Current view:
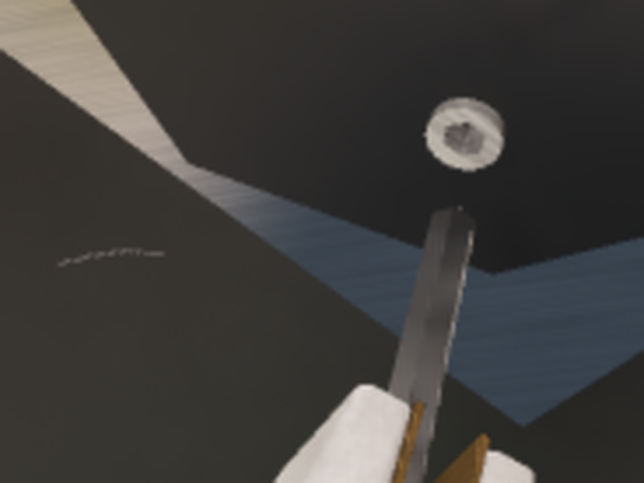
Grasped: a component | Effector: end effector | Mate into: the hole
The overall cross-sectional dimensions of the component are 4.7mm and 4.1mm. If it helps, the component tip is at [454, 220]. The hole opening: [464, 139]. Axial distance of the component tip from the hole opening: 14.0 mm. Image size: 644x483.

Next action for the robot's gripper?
Tilt the component's back end 4° left and 6° to the near side, pivoting on its tip. Roll it 10° clockwise, as seen from its back end. Shift the component 1.6 mm left and 3.2 mm to the far side. Then guide it straight in.

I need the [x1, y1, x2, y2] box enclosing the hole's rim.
[443, 122, 484, 155]

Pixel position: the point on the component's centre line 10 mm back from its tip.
[432, 315]

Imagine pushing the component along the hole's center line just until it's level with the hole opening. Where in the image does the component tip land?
[484, 122]
